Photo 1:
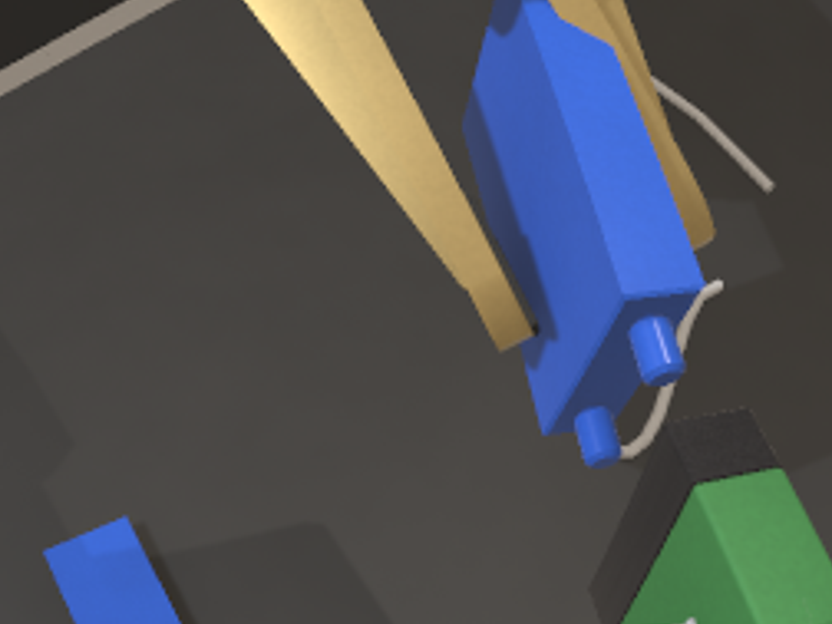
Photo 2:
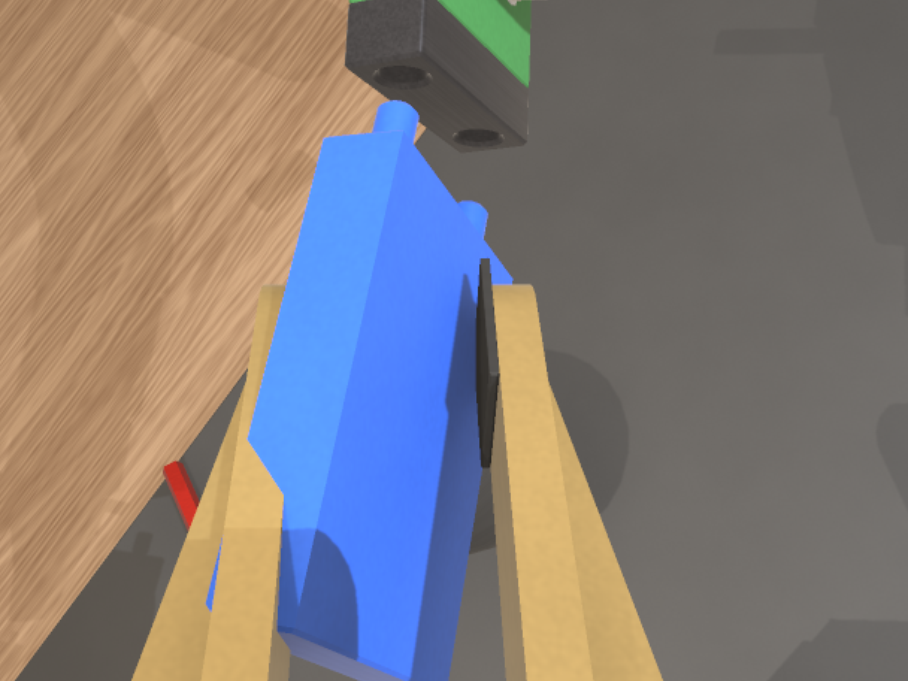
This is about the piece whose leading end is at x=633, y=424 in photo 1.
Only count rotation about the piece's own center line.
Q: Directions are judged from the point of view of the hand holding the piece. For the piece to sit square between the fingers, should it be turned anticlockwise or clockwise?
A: Clockwise
